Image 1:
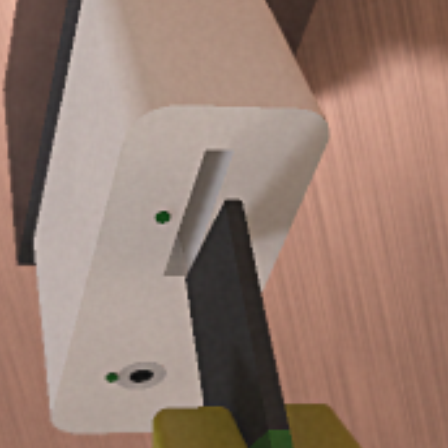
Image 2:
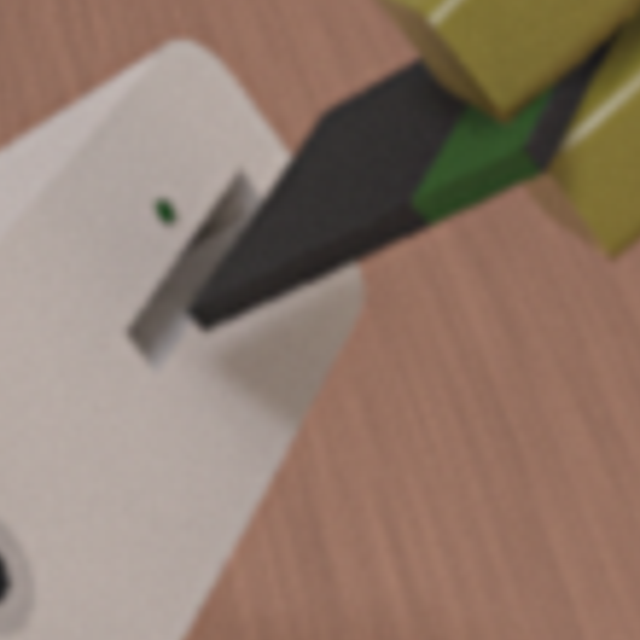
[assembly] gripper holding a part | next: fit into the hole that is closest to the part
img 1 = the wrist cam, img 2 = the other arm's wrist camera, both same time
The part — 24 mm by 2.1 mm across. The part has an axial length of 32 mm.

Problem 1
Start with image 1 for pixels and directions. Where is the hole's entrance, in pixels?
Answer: [196, 216]

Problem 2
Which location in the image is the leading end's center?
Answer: [211, 241]

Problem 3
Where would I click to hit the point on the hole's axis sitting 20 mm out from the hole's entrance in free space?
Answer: [243, 374]

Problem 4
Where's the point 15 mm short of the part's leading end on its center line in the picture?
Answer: [235, 378]

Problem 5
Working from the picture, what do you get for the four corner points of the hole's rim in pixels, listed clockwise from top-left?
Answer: [205, 149], [234, 150], [189, 275], [163, 275]

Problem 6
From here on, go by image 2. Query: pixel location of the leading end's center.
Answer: [265, 217]

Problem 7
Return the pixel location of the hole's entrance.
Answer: [201, 264]

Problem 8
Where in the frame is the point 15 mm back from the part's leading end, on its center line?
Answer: [410, 142]

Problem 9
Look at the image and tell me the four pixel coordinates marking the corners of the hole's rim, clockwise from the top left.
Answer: [240, 166], [268, 205], [156, 375], [124, 332]

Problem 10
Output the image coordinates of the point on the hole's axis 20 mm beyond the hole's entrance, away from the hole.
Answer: [421, 141]

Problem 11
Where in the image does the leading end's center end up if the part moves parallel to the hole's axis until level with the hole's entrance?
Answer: [210, 248]

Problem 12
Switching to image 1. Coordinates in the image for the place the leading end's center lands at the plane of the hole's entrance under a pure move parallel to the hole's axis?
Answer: [200, 204]

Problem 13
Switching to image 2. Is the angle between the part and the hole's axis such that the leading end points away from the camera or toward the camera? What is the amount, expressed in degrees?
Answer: 14° away

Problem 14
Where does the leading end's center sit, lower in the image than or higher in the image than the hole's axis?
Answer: higher

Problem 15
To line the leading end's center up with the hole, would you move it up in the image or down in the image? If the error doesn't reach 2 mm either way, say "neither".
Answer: neither

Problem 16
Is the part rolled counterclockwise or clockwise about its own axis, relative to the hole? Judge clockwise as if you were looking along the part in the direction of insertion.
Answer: counterclockwise

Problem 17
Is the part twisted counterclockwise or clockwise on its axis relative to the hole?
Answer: counterclockwise

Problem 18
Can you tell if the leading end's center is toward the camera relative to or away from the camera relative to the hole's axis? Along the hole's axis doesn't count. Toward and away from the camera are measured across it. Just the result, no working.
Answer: away

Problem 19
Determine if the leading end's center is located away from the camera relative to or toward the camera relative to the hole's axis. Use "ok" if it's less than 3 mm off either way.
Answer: ok

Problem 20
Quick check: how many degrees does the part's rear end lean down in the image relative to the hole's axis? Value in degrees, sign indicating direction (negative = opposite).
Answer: 1

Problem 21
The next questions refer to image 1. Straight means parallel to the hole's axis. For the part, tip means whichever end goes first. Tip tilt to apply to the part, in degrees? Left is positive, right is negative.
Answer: +7°

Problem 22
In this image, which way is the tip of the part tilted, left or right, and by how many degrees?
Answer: Right, 7 degrees
